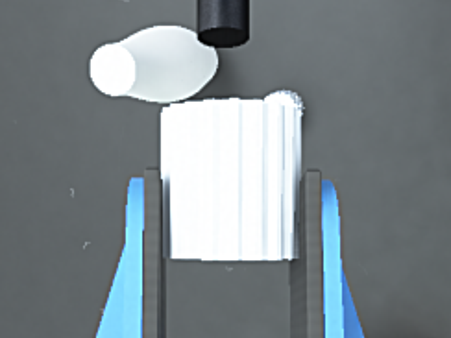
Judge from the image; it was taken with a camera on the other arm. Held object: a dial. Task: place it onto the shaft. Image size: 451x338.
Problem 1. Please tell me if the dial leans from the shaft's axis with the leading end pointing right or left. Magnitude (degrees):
0°
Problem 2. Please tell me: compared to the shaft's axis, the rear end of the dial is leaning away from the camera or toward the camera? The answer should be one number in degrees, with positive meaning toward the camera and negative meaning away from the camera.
-7
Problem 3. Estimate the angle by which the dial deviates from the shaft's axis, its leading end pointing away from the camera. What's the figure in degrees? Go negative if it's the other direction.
-7
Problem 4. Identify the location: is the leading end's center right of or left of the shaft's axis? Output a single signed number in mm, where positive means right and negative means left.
1.1
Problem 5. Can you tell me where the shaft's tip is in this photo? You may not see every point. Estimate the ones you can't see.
[223, 37]
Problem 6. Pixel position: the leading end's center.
[231, 112]
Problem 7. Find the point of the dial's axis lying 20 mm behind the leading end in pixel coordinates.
[230, 253]
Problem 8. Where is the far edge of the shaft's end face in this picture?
[223, 48]
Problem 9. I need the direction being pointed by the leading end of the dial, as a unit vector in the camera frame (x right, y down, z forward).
[0.01, -1.00, -0.04]
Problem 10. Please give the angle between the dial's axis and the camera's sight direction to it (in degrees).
80°
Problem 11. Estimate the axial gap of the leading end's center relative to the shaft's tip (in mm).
10.6 mm
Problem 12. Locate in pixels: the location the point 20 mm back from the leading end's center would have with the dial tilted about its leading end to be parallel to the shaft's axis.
[231, 253]
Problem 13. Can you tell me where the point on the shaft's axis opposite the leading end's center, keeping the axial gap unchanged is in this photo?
[223, 110]
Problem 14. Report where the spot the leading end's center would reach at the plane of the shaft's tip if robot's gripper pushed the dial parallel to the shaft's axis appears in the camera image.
[230, 40]
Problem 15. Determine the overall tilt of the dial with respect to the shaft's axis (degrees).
7°
